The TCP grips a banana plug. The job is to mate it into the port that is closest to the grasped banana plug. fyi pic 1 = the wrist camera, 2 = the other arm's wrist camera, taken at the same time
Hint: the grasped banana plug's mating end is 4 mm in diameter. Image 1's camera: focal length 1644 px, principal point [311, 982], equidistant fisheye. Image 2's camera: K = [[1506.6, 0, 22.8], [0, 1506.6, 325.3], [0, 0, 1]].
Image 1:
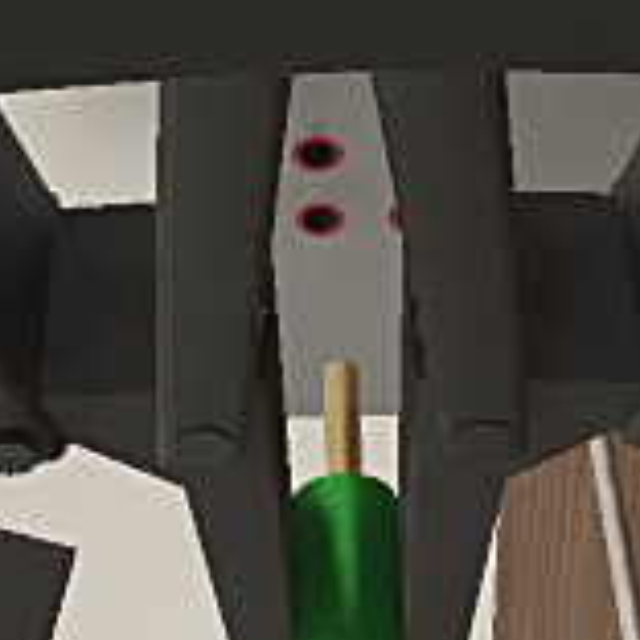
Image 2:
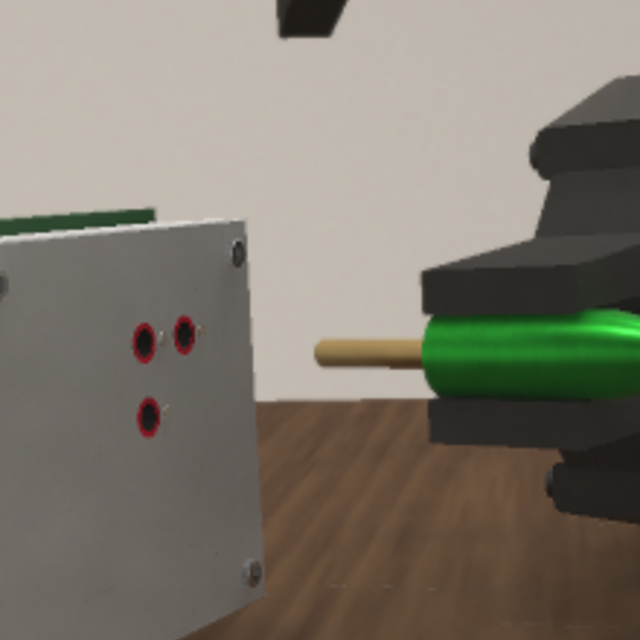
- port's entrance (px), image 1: [320, 219]
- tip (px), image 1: [341, 367]
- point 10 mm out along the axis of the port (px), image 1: [322, 277]
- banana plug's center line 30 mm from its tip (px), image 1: [347, 598]
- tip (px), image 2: [319, 353]
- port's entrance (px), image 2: [144, 343]
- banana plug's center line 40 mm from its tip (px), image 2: [610, 354]
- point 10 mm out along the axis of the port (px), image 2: [202, 343]
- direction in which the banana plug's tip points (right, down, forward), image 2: [-0.76, 0.01, 0.66]
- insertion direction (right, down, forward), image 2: [-0.79, 0.00, 0.62]
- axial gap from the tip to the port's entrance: 27.0 mm
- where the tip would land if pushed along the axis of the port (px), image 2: [155, 351]
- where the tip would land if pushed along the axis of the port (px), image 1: [333, 202]
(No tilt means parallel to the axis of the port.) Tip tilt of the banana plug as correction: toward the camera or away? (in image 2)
As correction, the tip should be tilted 3° toward the camera.
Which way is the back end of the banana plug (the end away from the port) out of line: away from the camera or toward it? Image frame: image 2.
Toward it
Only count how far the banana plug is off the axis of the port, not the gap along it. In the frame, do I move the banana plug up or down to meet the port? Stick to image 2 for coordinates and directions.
up
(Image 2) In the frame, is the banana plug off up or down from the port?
down
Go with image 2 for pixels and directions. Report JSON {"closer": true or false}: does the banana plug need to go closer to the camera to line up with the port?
{"closer": true}
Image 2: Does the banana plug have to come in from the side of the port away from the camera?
Yes
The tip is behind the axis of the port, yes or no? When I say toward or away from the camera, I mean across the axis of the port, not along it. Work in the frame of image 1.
no
